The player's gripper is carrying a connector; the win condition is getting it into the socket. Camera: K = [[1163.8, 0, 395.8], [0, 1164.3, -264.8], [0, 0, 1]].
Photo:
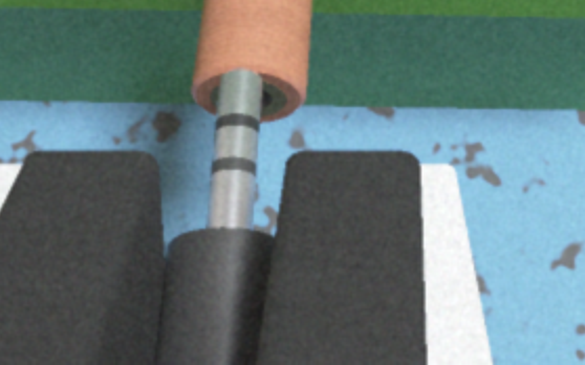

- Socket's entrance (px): (248, 98)
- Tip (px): (241, 74)
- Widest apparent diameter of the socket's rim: 48 px
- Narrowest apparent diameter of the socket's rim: 24 px
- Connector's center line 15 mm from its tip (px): (226, 263)
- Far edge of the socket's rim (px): (247, 109)
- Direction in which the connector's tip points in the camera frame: [-0.02, -0.73, 0.69]
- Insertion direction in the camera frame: [0.00, -0.70, 0.72]
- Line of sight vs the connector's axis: 62.9°
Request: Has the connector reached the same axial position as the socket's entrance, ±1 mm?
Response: Yes
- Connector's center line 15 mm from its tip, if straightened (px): (221, 260)
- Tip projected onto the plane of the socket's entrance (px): (241, 72)
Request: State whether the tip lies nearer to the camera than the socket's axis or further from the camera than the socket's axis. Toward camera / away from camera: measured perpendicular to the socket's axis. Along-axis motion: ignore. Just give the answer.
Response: Nearer
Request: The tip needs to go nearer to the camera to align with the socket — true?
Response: No
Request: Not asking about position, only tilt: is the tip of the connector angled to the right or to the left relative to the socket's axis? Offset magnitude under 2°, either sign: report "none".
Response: none
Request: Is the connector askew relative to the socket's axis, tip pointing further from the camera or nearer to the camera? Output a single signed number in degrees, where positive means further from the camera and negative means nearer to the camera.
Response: -2.1
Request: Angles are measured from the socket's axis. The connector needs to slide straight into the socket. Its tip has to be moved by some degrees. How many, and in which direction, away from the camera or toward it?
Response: 2.1 degrees, away from the camera.
